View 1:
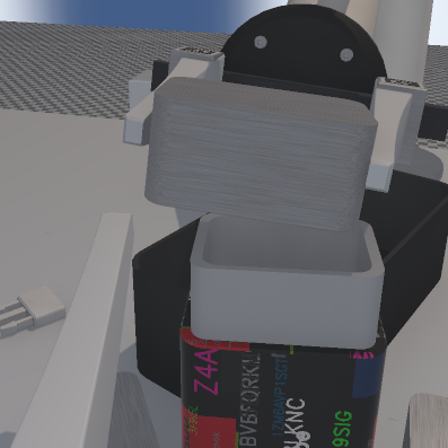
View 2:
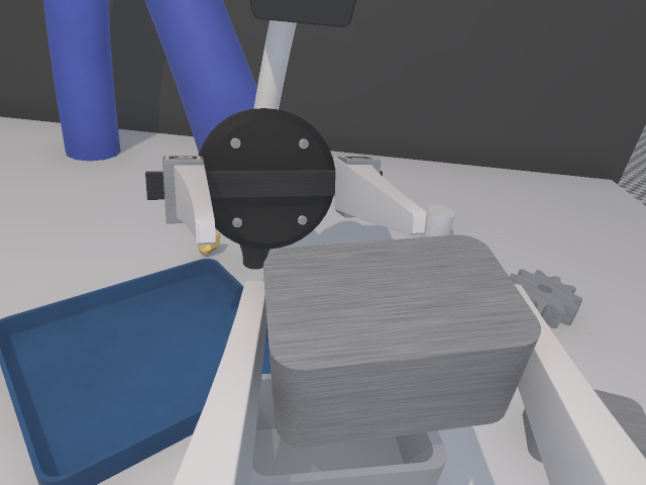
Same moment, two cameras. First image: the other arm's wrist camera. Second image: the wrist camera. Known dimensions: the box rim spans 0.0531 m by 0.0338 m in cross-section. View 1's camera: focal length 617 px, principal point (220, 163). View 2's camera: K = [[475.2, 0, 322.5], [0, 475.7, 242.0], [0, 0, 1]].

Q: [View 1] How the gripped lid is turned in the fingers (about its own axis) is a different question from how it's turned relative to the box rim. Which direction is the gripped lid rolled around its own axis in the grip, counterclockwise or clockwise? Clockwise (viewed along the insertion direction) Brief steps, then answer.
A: Across its lower end, its midline runs from (153, 180) to (351, 210)
Square in the fingers, that would run from (156, 176) to (352, 215)
So it's rolled about 8° counterclockwise
Answer: Counterclockwise

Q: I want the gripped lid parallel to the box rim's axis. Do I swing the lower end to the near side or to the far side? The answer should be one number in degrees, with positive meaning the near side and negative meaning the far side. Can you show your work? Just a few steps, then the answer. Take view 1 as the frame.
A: If it were straight, the gripped lid would be seen about 65° from end-on
It's seen about 71° from end-on
Its top leans 71 - 65 = 6° to the far side, so its lower end points to the near side
Answer: -6

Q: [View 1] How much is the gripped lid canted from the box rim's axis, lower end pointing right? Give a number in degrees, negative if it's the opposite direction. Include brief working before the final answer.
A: Lower end at (251, 195)
20 mm back along its center line: (261, 126)
If it were straight, that would be at (253, 128)
The difference has a component of 7.8 px right
At about 3.69 px/mm, that's 7.8 / 3.69 = 2.1 mm
Its top leans asin(2.1 / 20) = 6° that way, so its lower end points left
Answer: -6

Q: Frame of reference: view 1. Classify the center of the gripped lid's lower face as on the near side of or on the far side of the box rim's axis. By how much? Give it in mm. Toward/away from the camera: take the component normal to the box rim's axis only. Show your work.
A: View 1: lower end at (251, 195), box rim at (285, 241)
View 2: lower end at (381, 369), box rim at (336, 418)
Let g be the gap along the axis, d the offset away from view 1's camera, and s the offset to the right in view 1
s ≈ -10.3 mm
In view 1 it looks 12.3 mm out along the axis: 0.88 g + 0.48 d + 0.02 s = 12.3
In view 2 it looks 13.8 mm out along the axis: 0.64 g - 0.73 d - 0.25 s = 13.8
Solving: g = 15.3 mm, d = -2.0 mm
Answer: 2.0 mm to the near side

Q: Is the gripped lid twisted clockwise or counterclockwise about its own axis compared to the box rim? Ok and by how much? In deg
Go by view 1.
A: 1 degree clockwise

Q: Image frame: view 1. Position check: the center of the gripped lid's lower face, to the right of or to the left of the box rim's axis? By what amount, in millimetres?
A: 10.3 mm left

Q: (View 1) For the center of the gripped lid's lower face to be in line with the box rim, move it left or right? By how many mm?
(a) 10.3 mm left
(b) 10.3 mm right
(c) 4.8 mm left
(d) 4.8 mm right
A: b
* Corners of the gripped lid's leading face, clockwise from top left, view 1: (164, 163), (344, 189), (360, 236), (139, 202)
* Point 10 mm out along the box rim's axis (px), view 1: (287, 211)
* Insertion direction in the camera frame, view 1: [-0.01, 0.93, 0.37]
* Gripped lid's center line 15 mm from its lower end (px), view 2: (387, 330)
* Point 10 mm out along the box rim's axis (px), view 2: (341, 392)
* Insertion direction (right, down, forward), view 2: [-0.11, 0.85, 0.51]
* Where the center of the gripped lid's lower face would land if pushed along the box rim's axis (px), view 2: (371, 409)
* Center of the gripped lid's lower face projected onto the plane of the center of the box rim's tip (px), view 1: (250, 243)
